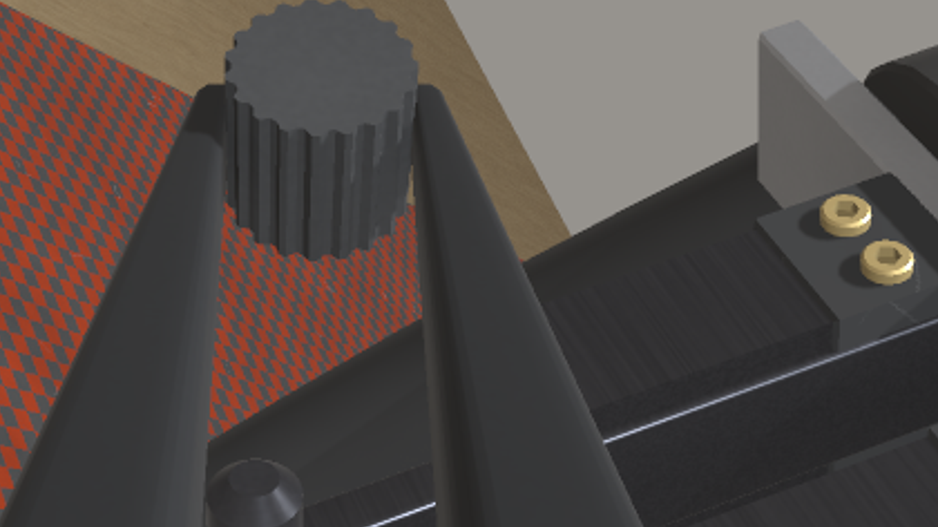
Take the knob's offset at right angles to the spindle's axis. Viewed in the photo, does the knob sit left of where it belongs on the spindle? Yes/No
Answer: No
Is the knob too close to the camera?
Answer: No.
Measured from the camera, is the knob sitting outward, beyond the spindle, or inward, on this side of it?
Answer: Outward
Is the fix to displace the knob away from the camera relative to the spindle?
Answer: No
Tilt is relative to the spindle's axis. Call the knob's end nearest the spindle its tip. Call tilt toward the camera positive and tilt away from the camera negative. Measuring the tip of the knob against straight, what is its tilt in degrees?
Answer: -9.6°
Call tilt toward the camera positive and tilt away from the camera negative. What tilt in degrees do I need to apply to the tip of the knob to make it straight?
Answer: +9.6°
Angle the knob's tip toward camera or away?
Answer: toward
